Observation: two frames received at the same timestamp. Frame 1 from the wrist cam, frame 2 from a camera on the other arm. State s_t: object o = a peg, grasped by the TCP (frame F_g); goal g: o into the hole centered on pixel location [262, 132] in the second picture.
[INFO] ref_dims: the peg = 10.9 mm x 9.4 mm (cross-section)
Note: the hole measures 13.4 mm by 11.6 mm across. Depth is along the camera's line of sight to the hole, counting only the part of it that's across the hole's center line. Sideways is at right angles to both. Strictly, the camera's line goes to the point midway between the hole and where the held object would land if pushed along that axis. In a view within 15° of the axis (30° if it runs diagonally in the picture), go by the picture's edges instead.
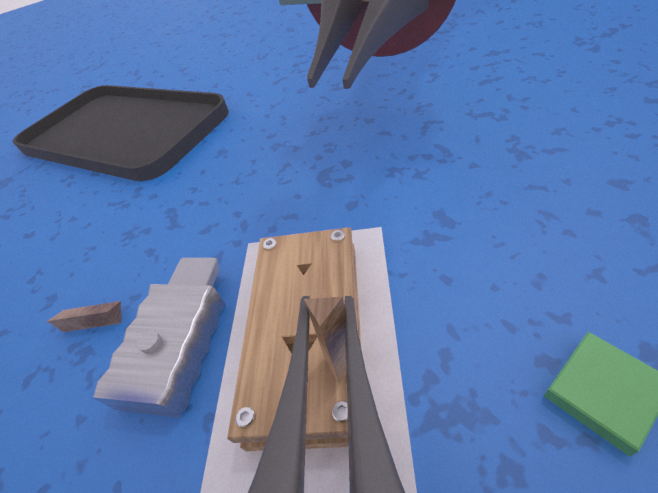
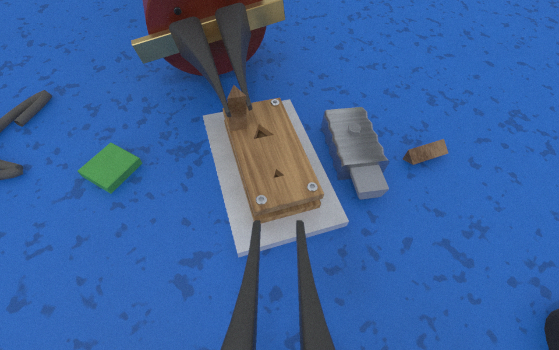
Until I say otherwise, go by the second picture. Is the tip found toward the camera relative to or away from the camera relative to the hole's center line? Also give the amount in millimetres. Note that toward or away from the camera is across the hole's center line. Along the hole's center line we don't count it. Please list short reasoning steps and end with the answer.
The second picture: tip at [237, 126], hole at [262, 132]
The first picture: tip at [340, 366], hole at [299, 345]
Let g be the gap along the axis, d the offset away from the second picture's camera, and s the offset to the right in the second picture
s ≈ -15.6 mm
In the second picture it looks 3.6 mm out along the axis: 0.67 g + 0.74 d + 0.04 s = 3.6
In the first picture it looks -12.1 mm out along the axis: 0.49 g - 0.66 d + 0.57 s = -12.1
Solving: g = 0.5 mm, d = 5.2 mm
Answer: Away, 5.2 mm
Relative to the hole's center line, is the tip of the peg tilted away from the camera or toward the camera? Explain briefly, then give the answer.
Tip at [237, 126]
30 mm back along its center line: [235, 93]
If it were straight, that would be at [234, 89]
The difference has a component of 4.2 px toward the camera
At about 1.21 px/mm, that's 4.2 / 1.21 = 3.5 mm
Its tail end leans asin(3.5 / 30) = 7° that way, so its tip points away from the camera
Answer: Away
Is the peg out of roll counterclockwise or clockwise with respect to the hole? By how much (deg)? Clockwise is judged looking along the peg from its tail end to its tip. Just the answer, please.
Clockwise, 3°
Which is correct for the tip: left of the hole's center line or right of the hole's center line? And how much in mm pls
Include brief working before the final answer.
Tip at [237, 126], hole at [262, 132]
Gap along the axis ≈ 0.6 mm
Pushed straight in, it lands at [237, 126]
Its miss has a component of 24.3 px left
Scale that way ≈ 1.56 px/mm
Offset = 24.3 / 1.56 = 15.6 mm
Answer: Left, 15.6 mm
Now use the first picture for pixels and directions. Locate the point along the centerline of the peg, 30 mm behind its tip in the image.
[322, 308]
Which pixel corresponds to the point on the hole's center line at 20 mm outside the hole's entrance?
[284, 316]
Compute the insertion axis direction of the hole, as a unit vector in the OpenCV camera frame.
[0.18, 0.65, 0.74]
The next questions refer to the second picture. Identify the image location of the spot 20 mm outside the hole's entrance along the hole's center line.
[262, 109]
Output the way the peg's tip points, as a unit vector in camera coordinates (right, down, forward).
[-0.09, 0.46, 0.88]
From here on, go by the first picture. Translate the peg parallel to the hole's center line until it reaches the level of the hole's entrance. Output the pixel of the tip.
[340, 366]
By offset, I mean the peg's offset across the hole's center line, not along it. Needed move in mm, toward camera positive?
-13.6 mm
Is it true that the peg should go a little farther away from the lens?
Yes
